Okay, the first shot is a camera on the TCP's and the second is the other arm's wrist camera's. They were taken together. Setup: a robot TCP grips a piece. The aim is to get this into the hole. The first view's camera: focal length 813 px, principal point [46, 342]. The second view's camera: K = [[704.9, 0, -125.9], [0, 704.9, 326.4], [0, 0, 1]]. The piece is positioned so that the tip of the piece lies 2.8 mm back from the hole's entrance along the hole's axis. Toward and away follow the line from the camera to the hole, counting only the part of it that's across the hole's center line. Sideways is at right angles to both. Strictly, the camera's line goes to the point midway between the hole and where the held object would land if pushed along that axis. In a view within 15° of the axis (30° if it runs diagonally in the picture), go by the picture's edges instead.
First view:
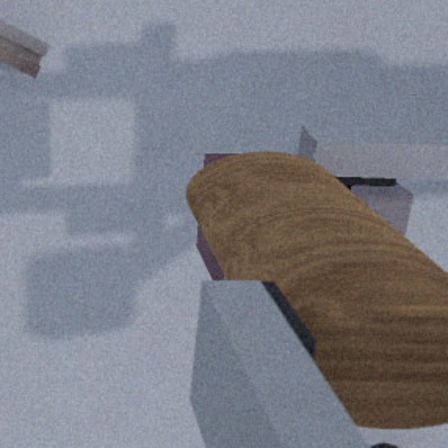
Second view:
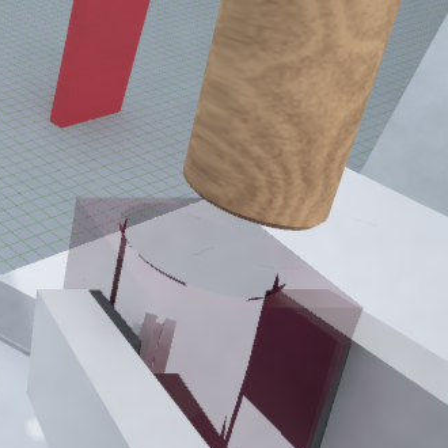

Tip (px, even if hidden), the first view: [260, 192]
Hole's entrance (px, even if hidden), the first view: [314, 248]
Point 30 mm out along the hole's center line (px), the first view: [350, 290]
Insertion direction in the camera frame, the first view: [0.00, -0.45, 0.89]
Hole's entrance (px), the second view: [196, 243]
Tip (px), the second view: [248, 194]
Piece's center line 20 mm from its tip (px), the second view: [276, 93]
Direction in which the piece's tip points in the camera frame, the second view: [0.00, 0.87, 0.50]
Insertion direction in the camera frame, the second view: [0.00, 0.87, 0.50]
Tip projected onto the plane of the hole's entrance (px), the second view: [244, 208]
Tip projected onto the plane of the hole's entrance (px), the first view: [257, 189]
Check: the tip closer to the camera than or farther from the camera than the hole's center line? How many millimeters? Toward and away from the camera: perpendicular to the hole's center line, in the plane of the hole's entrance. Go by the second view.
24.2 mm farther
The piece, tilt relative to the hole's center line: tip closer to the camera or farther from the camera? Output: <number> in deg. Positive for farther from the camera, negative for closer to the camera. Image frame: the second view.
0
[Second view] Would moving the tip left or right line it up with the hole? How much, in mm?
6.7 mm left
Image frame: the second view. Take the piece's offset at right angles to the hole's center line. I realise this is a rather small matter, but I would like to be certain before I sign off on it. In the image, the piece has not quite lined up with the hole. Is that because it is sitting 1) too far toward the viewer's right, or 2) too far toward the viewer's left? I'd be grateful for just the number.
1
